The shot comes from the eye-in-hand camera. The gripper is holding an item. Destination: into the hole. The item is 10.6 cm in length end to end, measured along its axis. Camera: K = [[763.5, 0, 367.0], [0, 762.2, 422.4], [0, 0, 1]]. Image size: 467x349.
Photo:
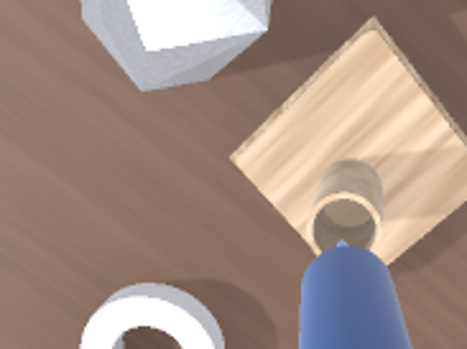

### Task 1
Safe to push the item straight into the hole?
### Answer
No. Tilt the item's back end 4° left and 2° away from the camera, pivoting on its tip. Then slide it straight in.
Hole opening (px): (344, 231)
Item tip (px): (342, 245)
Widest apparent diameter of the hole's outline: 64 px
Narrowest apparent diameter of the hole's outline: 62 px
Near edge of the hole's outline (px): (349, 199)
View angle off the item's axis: 16°
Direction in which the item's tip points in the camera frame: [-0.06, -0.48, 0.88]
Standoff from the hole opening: 10.1 mm
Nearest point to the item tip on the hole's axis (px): (342, 245)
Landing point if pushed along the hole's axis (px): (344, 230)
